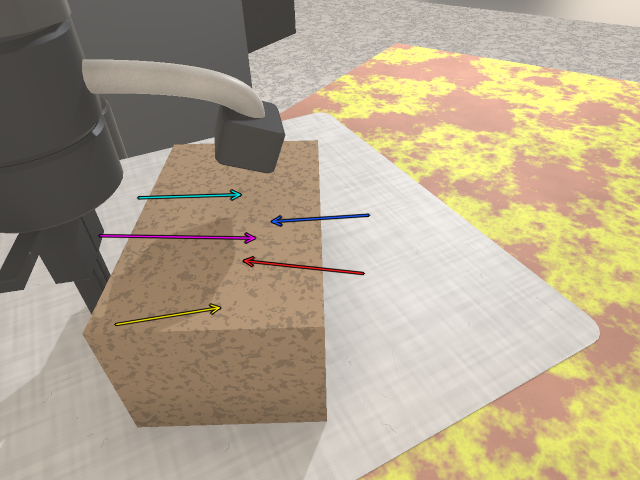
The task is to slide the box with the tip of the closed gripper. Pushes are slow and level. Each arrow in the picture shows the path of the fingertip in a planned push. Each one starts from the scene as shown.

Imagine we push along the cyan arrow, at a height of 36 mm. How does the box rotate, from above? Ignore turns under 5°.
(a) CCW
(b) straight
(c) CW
c

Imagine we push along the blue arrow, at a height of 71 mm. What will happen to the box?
It slides along with almost no turn.
